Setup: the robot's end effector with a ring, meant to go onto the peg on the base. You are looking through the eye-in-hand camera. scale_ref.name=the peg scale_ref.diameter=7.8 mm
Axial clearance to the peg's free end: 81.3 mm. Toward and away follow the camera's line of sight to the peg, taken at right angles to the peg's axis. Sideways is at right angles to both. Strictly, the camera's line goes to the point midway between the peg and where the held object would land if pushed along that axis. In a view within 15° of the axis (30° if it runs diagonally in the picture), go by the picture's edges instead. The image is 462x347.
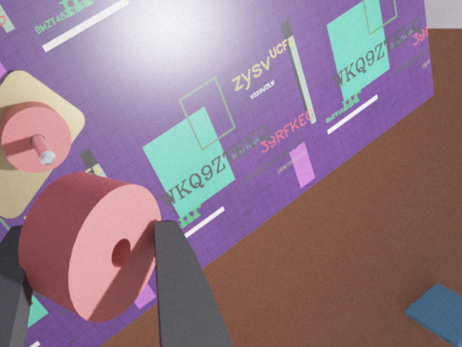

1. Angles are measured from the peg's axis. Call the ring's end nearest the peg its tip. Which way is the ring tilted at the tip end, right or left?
Left
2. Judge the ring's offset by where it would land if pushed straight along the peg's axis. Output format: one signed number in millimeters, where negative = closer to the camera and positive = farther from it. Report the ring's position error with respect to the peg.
-3.0
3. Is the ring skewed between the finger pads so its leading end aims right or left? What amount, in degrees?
left, 51°
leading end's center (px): (71, 233)
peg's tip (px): (48, 159)
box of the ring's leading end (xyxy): [18, 171, 113, 295]
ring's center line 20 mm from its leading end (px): (119, 252)
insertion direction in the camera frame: [-0.38, -0.30, 0.87]
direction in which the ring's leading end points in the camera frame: [-0.79, -0.16, 0.59]
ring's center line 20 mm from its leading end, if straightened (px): (87, 267)
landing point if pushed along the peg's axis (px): (35, 159)
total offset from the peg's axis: 6.4 mm
